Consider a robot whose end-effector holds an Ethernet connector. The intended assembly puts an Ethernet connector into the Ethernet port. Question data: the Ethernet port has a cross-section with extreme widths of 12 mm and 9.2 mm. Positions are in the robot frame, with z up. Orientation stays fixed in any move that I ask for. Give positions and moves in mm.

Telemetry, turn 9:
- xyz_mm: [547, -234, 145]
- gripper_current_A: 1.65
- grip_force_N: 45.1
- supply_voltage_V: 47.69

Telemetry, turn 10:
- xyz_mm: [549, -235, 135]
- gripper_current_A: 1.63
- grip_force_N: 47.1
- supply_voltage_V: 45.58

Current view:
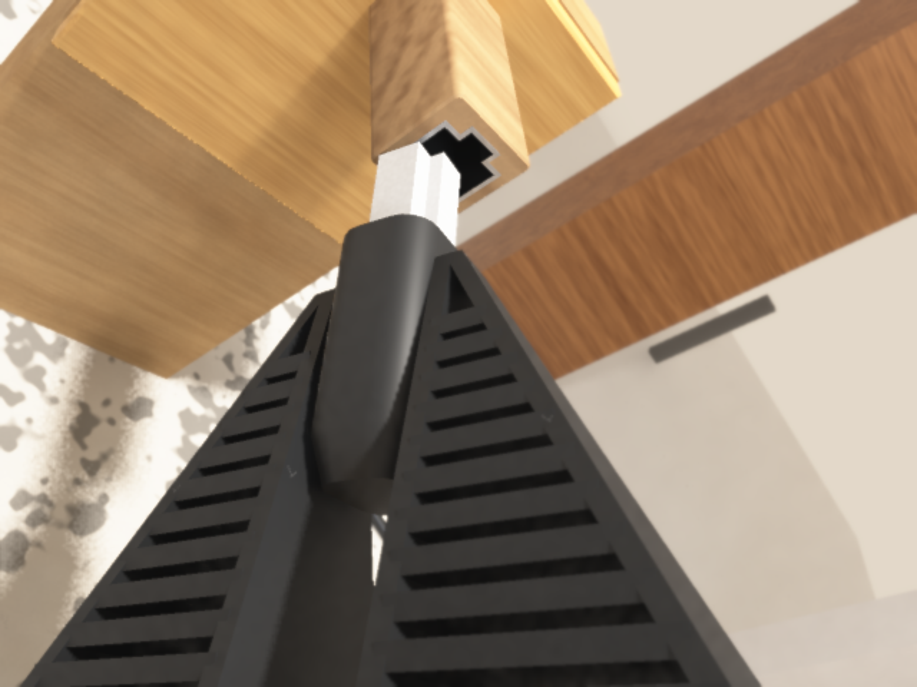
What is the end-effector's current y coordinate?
-235 mm
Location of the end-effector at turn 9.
[547, -234, 145]
